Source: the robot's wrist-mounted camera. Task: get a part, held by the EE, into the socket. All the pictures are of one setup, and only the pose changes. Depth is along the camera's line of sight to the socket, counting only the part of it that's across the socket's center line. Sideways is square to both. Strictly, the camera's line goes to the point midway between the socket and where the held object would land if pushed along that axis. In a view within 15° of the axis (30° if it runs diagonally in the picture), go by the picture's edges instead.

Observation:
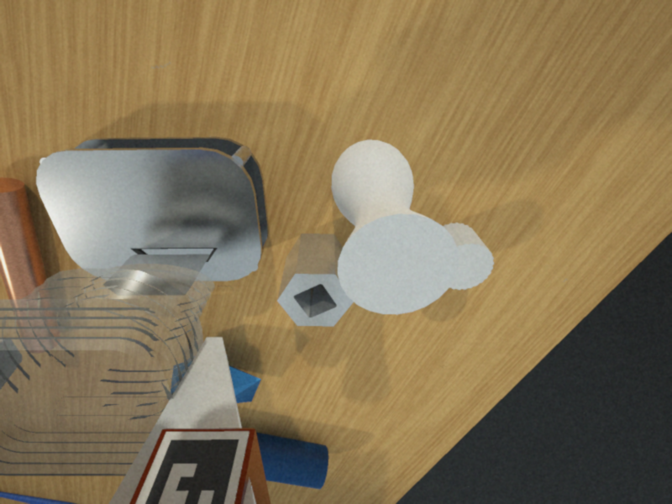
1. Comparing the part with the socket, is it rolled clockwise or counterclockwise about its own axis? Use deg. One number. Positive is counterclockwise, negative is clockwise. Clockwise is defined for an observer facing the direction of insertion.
0
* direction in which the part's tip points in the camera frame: [0.01, -0.51, 0.86]

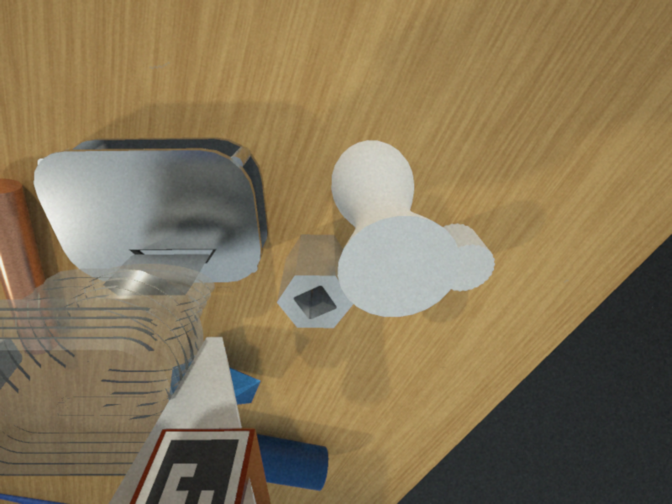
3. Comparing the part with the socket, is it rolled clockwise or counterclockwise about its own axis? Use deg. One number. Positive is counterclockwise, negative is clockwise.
0
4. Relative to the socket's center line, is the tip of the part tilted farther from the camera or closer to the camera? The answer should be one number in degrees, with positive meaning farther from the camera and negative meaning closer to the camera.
0
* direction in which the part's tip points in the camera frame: [0.00, -0.51, 0.86]

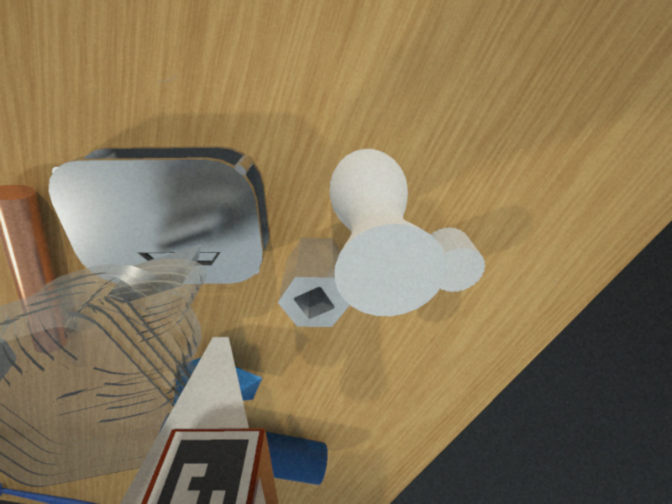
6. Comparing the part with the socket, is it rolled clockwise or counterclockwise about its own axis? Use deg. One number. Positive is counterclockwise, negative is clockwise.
18
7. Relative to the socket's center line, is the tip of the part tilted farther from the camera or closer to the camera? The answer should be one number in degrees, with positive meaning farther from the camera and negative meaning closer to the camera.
0
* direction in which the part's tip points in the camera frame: [0.00, -0.51, 0.86]

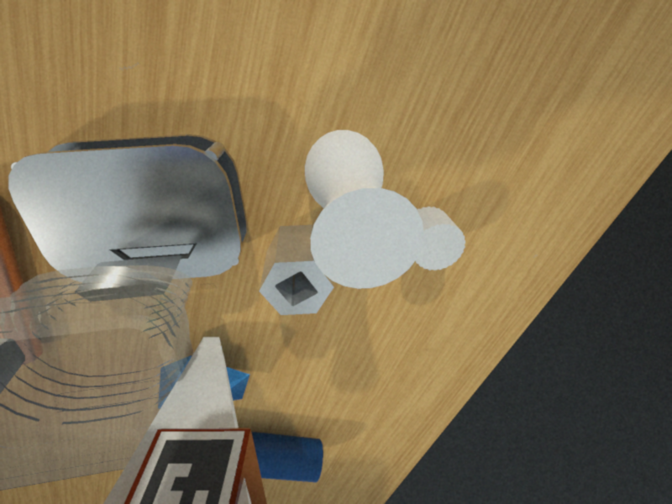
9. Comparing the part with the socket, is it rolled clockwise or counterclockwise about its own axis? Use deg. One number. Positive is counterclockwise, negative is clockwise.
-2
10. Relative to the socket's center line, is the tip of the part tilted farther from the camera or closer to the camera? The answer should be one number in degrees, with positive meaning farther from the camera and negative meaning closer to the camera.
5
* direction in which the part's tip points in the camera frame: [-0.17, -0.47, 0.86]

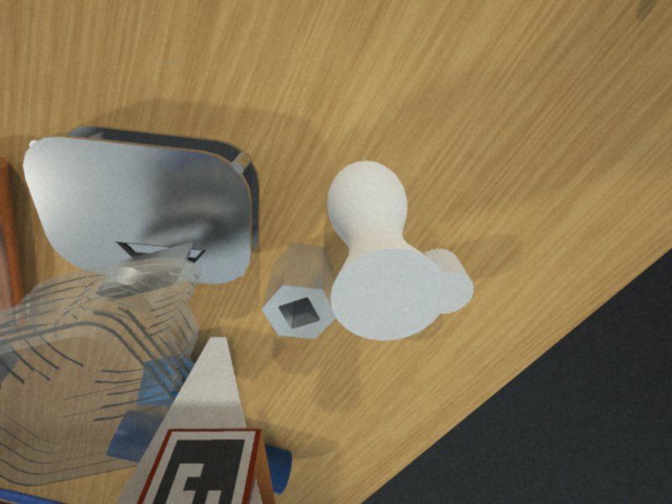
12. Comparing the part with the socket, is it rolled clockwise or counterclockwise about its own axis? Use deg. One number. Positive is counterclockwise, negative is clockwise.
21
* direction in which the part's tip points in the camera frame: [-0.06, -0.55, 0.83]

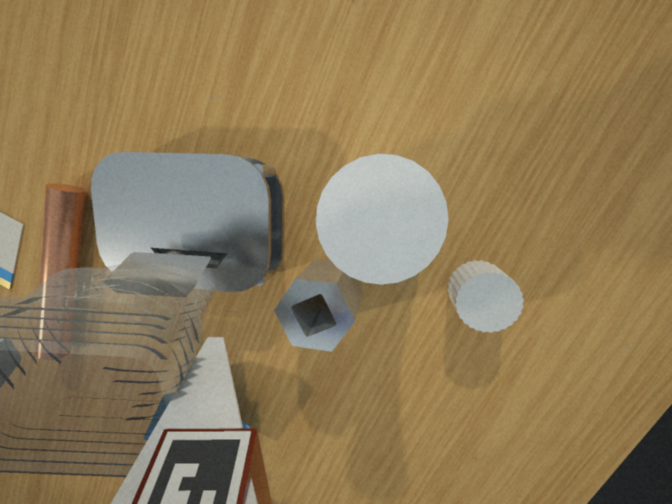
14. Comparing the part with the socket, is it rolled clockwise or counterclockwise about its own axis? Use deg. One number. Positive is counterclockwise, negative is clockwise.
-4
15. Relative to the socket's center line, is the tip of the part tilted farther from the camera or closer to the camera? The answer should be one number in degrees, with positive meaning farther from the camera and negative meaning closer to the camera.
3
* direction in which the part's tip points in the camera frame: [0.00, -0.51, 0.86]

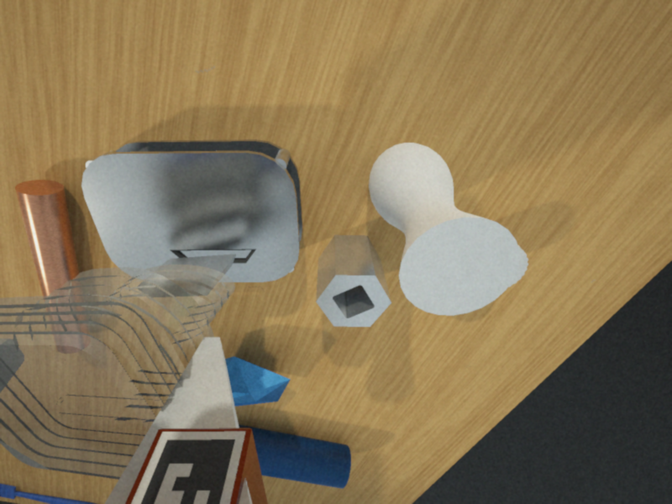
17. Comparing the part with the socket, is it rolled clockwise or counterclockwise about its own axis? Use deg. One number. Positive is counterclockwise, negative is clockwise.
10
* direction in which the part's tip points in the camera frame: [0.20, -0.49, 0.85]

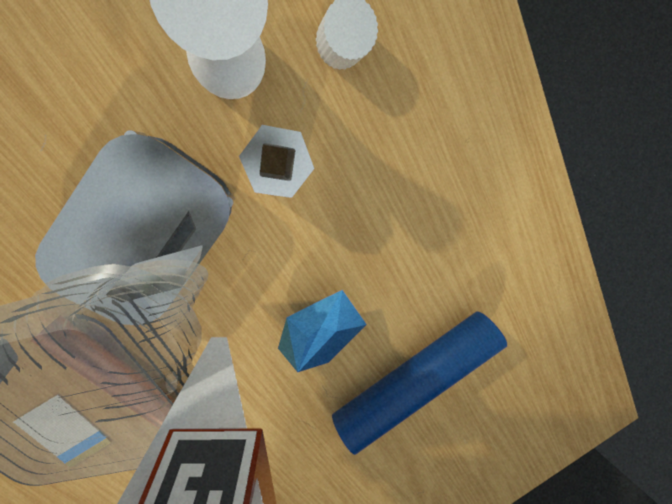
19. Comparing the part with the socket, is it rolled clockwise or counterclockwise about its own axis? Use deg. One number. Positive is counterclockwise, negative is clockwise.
-34
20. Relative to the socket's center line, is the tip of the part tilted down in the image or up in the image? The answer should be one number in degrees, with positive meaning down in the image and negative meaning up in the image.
-14
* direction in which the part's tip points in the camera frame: [0.00, -0.51, 0.86]
